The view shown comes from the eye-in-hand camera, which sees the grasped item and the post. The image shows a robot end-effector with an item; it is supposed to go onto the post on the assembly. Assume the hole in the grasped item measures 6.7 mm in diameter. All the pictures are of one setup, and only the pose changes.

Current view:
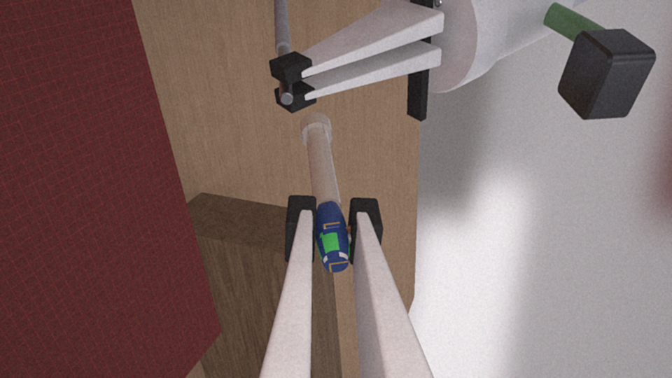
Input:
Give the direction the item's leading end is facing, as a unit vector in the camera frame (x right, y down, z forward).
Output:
[-0.12, -0.63, 0.77]
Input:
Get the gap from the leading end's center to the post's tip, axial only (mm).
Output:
27 mm

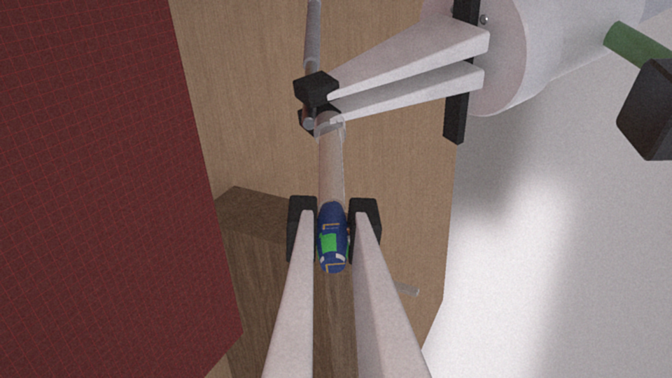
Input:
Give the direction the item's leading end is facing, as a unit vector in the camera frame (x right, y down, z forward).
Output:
[-0.02, -0.64, 0.76]
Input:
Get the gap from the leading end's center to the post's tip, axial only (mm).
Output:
3 mm

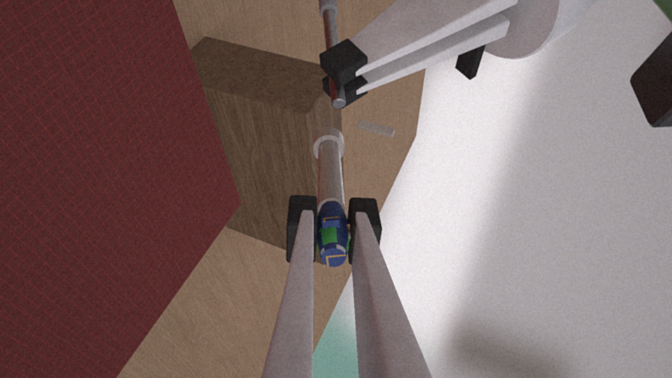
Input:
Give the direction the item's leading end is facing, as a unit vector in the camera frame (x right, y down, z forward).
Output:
[-0.03, -0.53, 0.85]
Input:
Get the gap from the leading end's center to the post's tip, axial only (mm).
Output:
14 mm

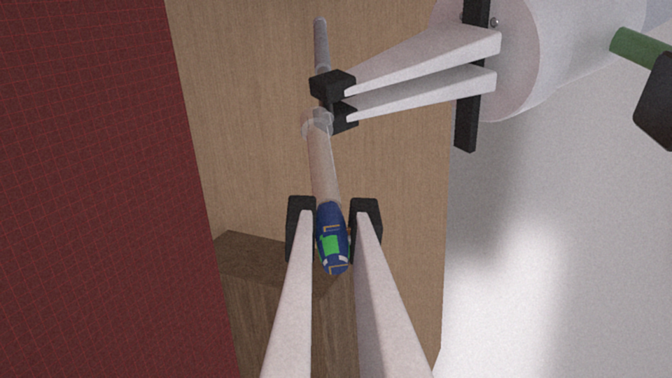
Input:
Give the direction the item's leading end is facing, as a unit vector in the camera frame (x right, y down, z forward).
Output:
[-0.11, -0.67, 0.73]
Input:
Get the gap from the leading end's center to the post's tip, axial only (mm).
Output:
1 mm

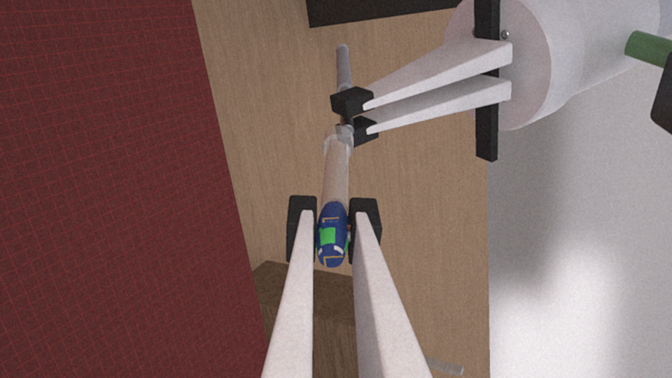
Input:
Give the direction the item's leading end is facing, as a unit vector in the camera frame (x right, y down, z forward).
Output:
[0.03, -0.54, 0.84]
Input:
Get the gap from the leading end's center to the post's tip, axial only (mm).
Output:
10 mm

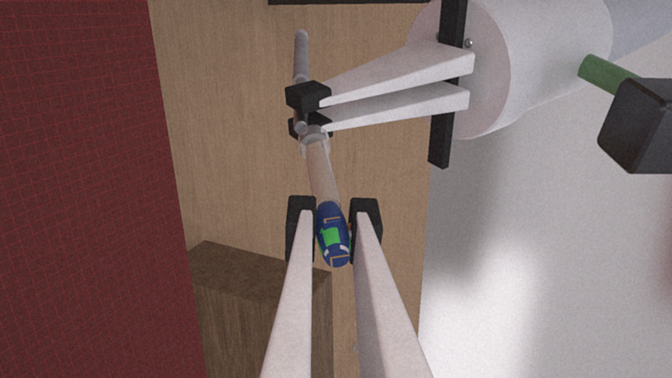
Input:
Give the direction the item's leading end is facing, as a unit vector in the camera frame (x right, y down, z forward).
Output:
[-0.13, -0.54, 0.83]
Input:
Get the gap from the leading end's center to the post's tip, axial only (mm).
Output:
1 mm

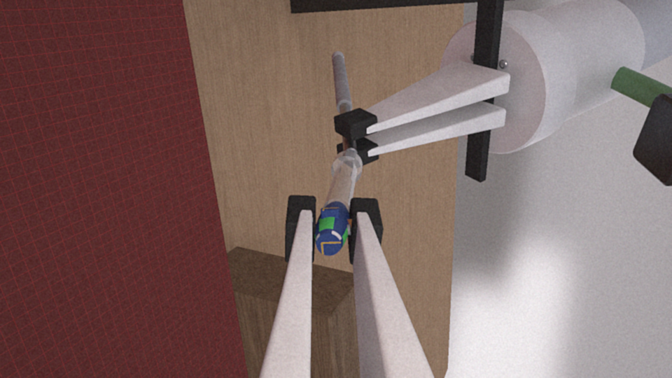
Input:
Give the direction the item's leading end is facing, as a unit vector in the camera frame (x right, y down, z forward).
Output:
[0.09, -0.34, 0.93]
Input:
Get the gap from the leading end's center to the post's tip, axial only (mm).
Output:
10 mm

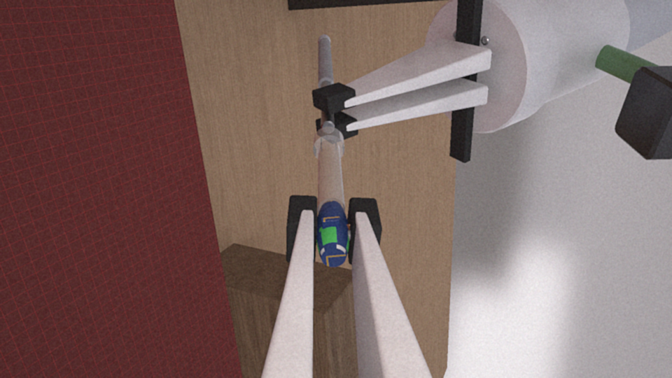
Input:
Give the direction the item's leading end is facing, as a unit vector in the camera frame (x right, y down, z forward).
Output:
[-0.03, -0.53, 0.85]
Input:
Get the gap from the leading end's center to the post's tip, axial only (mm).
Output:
13 mm
